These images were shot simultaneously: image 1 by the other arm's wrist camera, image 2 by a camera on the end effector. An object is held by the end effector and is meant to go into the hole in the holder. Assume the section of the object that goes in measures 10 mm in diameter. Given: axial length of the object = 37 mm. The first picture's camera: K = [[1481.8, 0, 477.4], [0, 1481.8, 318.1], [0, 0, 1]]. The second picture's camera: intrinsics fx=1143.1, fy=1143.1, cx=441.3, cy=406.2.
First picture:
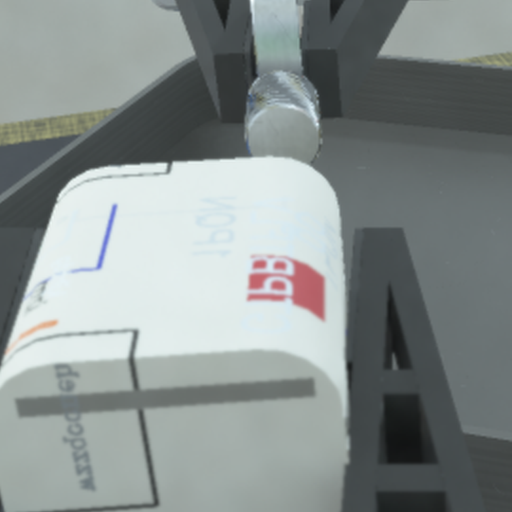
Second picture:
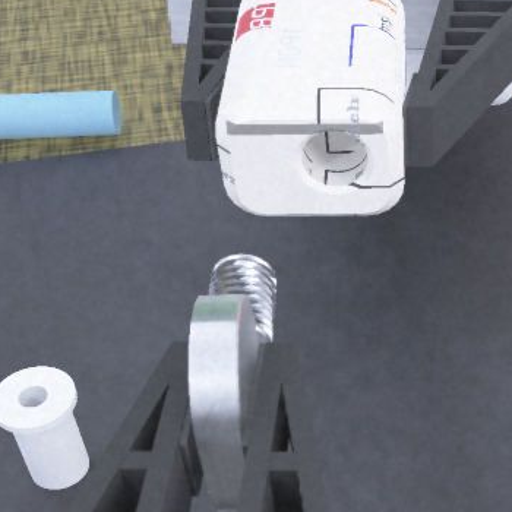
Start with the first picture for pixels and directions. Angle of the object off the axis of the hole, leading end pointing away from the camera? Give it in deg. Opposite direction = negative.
-3
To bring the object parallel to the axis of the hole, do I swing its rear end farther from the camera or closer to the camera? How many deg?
3° closer
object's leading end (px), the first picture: (283, 140)
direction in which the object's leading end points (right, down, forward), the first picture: [0.12, 0.48, -0.87]
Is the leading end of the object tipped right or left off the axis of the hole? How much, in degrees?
1° right
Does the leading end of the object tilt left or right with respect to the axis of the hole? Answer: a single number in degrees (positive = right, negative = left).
1
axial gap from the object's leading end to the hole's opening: 27.3 mm
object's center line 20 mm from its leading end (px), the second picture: (235, 376)
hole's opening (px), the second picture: (334, 162)
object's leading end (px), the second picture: (244, 276)
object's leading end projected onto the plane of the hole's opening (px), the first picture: (278, 242)
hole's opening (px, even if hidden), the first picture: (167, 242)
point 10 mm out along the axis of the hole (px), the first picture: (174, 201)
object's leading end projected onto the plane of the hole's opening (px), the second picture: (260, 167)
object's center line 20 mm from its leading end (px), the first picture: (282, 87)
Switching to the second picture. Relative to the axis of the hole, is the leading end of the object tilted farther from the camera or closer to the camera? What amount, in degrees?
2° closer
